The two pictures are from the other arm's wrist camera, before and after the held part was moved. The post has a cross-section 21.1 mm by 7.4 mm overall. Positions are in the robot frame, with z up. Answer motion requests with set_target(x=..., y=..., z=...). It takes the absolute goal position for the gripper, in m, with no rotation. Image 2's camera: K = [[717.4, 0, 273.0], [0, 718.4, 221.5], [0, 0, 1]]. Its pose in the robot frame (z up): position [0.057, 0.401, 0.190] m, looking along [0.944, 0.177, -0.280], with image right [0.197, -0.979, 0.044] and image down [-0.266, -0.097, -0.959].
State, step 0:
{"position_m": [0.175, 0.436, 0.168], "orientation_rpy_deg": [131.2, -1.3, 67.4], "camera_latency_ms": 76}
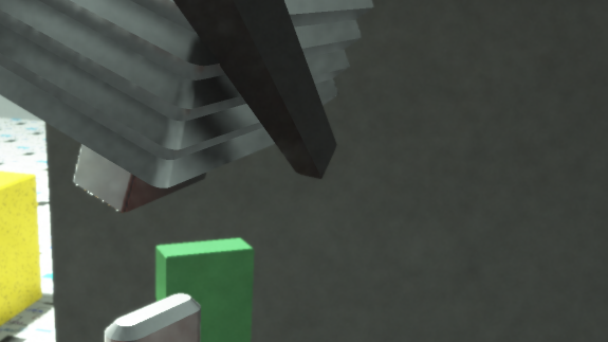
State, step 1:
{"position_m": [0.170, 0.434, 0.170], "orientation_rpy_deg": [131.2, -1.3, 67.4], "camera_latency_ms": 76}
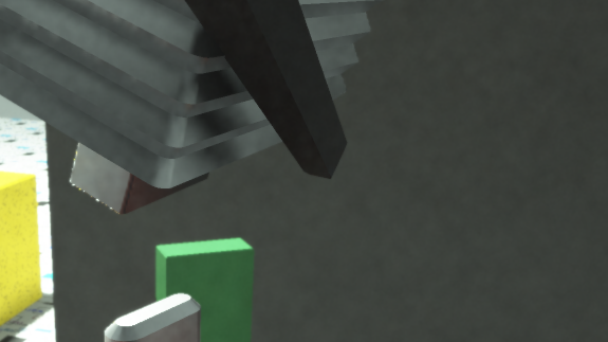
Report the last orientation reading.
[131.2, -1.3, 67.4]
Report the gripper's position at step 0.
[0.175, 0.436, 0.168]
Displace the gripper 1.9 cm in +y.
set_target(x=0.170, y=0.453, z=0.170)
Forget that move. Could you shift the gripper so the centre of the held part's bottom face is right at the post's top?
set_target(x=0.167, y=0.431, z=0.148)
